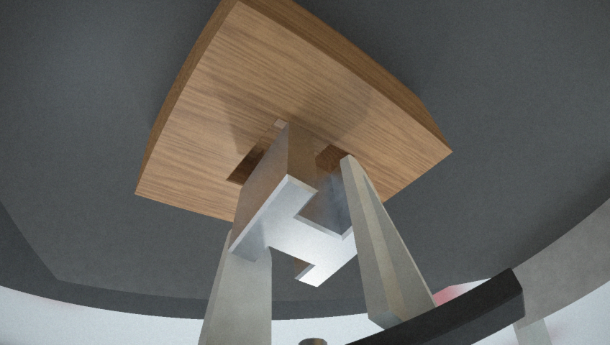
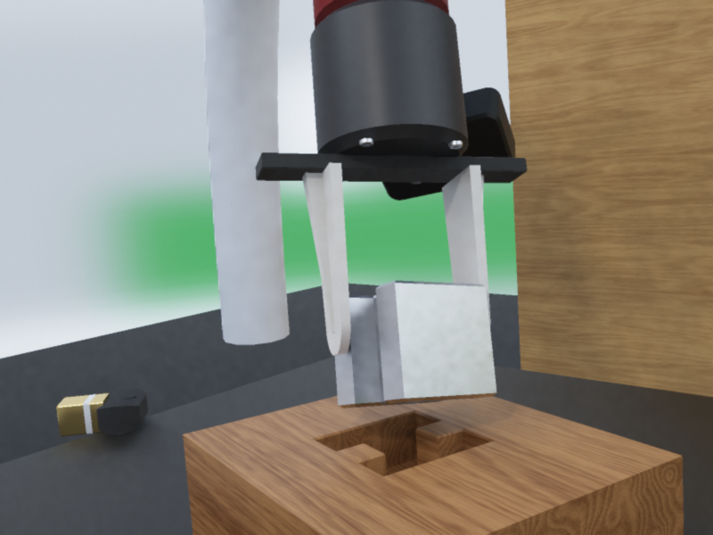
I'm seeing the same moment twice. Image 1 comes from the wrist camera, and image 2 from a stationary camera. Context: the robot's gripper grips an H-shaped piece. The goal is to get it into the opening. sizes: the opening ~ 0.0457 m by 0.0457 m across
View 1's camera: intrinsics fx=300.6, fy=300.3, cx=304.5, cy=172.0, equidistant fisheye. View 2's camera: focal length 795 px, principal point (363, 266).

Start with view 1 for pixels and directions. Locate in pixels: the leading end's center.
(302, 177)
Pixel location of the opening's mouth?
(289, 168)
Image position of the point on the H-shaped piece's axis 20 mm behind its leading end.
(303, 205)
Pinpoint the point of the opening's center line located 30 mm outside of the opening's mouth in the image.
(297, 220)
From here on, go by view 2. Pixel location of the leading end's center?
(416, 402)
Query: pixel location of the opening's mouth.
(401, 439)
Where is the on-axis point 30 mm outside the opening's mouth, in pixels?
(395, 358)
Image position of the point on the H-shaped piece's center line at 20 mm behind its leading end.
(411, 347)
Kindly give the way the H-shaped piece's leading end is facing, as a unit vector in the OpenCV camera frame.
[0.07, 0.98, -0.19]
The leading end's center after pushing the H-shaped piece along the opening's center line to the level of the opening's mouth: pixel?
(418, 433)
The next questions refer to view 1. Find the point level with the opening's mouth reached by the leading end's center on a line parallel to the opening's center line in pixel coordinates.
(298, 158)
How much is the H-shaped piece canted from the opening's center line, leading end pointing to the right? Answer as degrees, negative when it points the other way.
+5
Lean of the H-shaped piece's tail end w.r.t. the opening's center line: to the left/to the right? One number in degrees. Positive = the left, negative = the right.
+5
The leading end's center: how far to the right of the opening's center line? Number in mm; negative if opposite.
+5.1
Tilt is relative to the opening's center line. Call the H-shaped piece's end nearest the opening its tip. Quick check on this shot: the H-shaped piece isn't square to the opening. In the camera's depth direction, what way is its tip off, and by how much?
Away from the camera, 18°
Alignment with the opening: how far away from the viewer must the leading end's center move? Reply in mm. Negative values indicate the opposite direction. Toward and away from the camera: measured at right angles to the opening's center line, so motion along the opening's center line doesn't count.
+6.3
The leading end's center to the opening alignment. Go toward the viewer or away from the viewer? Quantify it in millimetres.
6.3 mm away
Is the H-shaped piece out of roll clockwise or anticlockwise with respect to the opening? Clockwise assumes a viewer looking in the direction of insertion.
Anticlockwise
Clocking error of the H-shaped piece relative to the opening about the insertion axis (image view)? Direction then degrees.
CCW 3 deg
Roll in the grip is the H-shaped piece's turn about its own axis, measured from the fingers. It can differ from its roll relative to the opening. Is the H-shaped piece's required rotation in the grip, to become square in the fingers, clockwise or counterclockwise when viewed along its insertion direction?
Clockwise
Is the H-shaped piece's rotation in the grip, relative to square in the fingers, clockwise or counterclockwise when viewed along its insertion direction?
Counterclockwise
